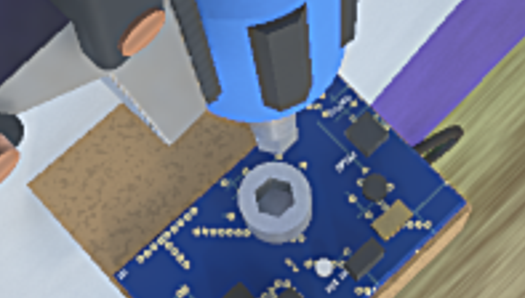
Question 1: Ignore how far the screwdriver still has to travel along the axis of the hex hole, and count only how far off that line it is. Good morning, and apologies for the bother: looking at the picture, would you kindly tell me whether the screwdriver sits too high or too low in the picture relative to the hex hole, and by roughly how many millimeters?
Too high, by 2.1 mm
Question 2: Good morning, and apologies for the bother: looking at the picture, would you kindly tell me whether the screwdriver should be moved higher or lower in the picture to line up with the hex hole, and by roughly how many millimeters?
Lower, by 2.1 mm
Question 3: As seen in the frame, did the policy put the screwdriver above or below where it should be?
Above
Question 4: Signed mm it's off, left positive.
-2.3 mm
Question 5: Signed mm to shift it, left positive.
2.3 mm
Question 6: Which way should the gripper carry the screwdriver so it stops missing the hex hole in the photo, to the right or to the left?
It should carry it to the left.
